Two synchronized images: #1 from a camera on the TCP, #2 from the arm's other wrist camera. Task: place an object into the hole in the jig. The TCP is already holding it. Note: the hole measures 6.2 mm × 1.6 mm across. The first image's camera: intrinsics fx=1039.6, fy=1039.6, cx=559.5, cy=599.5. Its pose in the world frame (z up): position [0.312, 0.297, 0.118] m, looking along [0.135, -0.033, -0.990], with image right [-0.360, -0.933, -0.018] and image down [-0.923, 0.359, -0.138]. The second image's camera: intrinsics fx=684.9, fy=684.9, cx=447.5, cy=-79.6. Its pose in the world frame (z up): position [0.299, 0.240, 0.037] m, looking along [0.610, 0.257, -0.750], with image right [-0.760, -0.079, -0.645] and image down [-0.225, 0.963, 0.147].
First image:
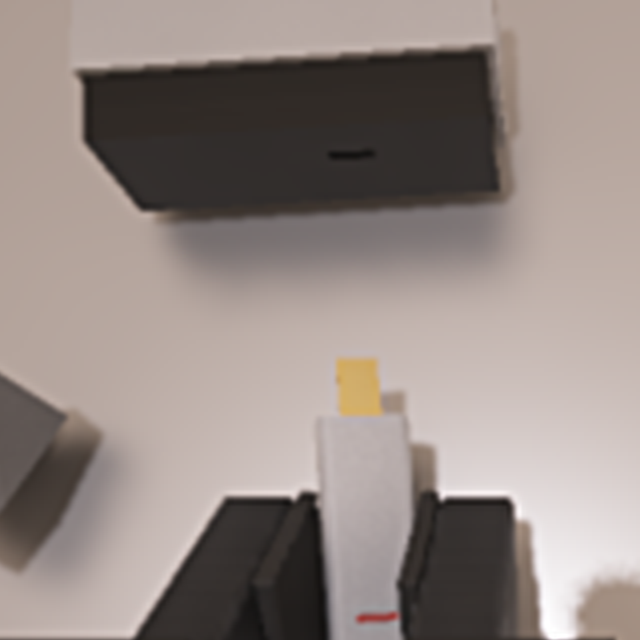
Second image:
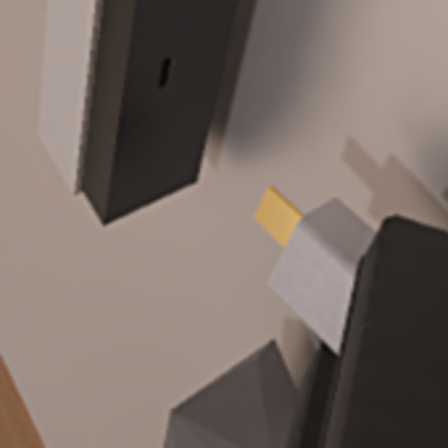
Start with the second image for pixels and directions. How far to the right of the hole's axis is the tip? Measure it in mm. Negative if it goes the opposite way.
-0.4

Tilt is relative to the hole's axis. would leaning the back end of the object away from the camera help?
no

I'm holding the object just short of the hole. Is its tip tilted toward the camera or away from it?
Toward the camera.

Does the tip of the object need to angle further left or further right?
Further right

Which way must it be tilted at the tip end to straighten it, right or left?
right

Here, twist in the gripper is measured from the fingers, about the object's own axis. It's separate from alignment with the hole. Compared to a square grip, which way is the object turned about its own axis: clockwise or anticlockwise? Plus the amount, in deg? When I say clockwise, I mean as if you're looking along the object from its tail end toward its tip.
Unclear from this view: somewhere between 31° clockwise and 2° clockwise. A closer look or another angle would help.

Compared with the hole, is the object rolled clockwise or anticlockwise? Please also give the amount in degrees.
Can't tell exactly from this view: somewhere between 32° clockwise and 3° clockwise. I'd look again from closer, or from another side.

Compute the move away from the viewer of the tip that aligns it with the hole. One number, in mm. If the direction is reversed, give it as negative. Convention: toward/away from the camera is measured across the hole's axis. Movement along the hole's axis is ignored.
0.3

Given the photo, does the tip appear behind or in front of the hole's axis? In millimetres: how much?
0.3 mm in front

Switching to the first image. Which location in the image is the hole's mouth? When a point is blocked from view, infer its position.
(351, 155)

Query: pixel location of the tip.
(356, 358)

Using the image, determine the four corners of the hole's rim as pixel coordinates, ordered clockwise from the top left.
(327, 153), (373, 150), (375, 157), (330, 160)

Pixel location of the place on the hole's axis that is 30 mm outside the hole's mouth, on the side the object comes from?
(357, 365)

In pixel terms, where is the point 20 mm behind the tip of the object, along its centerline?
(366, 509)

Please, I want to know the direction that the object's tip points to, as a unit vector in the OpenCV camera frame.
[-0.07, -1.00, 0.00]

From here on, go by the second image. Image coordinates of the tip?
(262, 201)

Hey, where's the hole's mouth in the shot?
(165, 73)

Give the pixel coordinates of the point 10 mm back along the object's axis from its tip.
(311, 247)

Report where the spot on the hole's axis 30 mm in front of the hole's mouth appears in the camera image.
(268, 203)

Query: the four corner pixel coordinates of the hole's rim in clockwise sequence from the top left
(163, 60), (172, 57), (167, 85), (158, 88)

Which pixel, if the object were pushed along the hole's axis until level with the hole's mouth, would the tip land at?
(162, 73)

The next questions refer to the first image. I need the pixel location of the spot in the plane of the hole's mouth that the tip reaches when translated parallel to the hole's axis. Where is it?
(350, 153)
